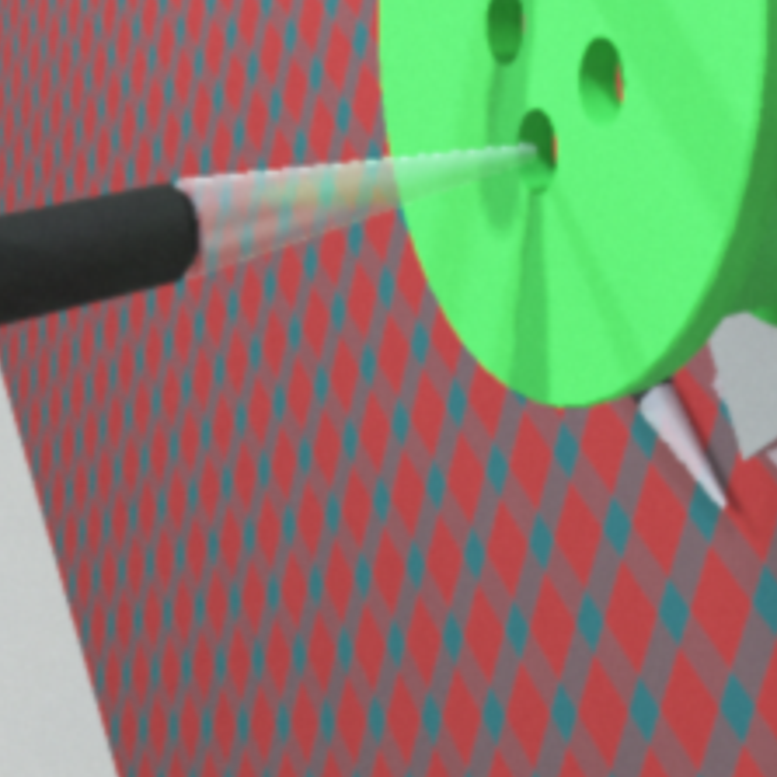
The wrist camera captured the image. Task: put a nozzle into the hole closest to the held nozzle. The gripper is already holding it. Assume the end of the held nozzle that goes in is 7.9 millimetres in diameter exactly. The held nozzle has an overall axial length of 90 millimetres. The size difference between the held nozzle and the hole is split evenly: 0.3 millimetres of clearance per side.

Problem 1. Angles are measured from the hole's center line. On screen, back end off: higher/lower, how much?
Lower, 4°
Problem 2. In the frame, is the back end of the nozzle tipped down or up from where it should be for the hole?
down
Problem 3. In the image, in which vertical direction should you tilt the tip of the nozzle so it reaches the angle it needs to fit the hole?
Down
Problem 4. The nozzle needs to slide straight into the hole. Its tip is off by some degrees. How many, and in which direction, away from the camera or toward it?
3 degrees, away from the camera.
